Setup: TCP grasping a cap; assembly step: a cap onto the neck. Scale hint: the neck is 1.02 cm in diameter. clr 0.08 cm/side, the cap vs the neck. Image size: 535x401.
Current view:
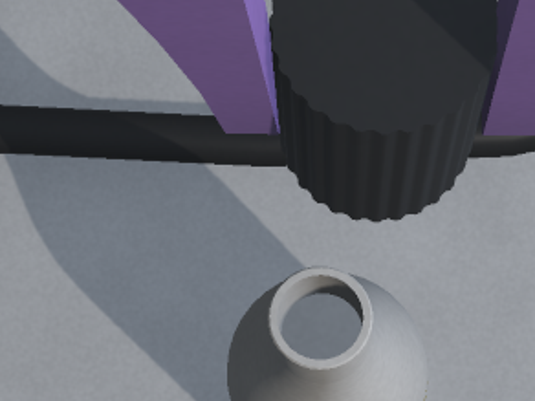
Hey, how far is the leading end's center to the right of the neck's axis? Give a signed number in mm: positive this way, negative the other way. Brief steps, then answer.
Leading end at (376, 128), neck at (320, 317)
Gap along the axis ≈ 23.2 mm
Pushed straight on, it lands at (373, 200)
Its miss has a component of 53.1 px right
Scale that way ≈ 10.28 px/mm
Offset = 53.1 / 10.28 = 5.2 mm
Final answer: +5.2
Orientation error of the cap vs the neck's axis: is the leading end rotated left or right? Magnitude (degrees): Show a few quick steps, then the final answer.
Leading end at (376, 128)
20 mm back along its center line: (384, 35)
If it were straight, that would be at (379, 43)
The difference has a component of 5.1 px right
At about 13.98 px/mm, that's 5.1 / 13.98 = 0.4 mm
Its rear end leans asin(0.4 / 20) = 1° that way, so its leading end points left
Final answer: 1 degree left
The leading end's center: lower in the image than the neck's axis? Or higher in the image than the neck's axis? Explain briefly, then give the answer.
Leading end at (376, 128), neck at (320, 317)
Gap along the axis ≈ 23.2 mm
Pushed straight on, it lands at (373, 200)
Its miss has a component of 117.4 px toward the top of the picture
Scale that way ≈ 10.06 px/mm
Offset = 117.4 / 10.06 = 11.7 mm
Final answer: higher
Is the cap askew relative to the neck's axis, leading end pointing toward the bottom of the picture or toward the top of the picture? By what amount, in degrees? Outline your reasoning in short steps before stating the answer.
Leading end at (376, 128)
20 mm back along its center line: (384, 35)
If it were straight, that would be at (379, 43)
The difference has a component of 8.8 px toward the top of the picture
At about 13.46 px/mm, that's 8.8 / 13.46 = 0.7 mm
Its rear end leans asin(0.7 / 20) = 2° that way, so its leading end points toward the bottom of the picture
Final answer: 2 degrees down
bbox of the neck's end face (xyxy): [267, 265, 372, 369]
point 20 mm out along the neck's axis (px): (314, 273)
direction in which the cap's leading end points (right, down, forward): [-0.04, 0.16, 0.99]
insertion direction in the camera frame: [-0.02, 0.12, 0.99]
